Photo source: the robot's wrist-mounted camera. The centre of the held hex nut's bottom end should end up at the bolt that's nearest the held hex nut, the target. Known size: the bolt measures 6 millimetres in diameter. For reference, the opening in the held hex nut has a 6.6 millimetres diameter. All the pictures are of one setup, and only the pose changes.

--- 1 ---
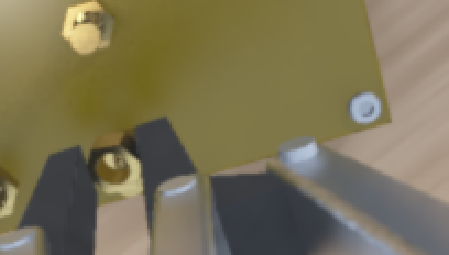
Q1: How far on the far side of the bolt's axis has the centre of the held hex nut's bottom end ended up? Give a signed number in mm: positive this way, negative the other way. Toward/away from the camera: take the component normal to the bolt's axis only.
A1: -6.1
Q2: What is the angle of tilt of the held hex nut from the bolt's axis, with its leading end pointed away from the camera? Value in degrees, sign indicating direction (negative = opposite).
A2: -15
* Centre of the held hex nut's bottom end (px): (119, 155)
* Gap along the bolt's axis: 1.8 mm

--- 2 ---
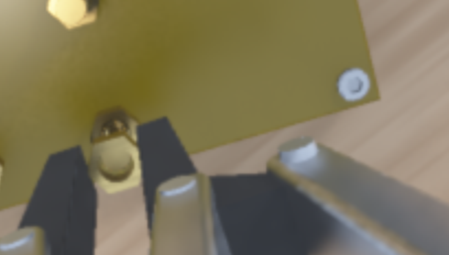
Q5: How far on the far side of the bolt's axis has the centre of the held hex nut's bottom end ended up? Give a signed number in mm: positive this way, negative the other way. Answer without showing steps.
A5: 0.0
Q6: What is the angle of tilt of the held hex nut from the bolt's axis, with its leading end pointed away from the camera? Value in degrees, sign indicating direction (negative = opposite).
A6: 0
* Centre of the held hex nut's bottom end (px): (115, 157)
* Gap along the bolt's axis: 1.0 mm
